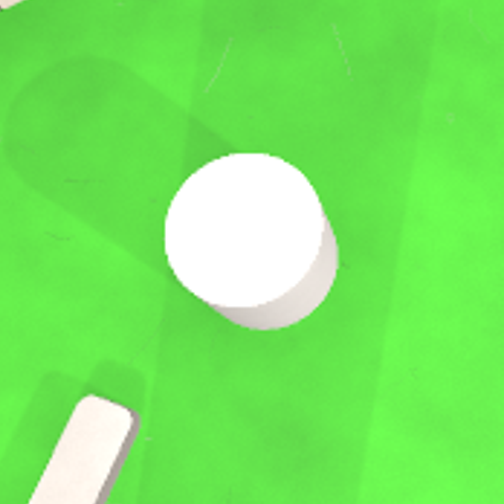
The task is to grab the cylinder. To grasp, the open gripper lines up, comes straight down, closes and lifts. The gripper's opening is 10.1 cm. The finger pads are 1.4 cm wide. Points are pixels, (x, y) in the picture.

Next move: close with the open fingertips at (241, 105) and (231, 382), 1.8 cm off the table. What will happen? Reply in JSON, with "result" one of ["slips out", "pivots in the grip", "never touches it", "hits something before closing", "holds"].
{"result": "holds"}
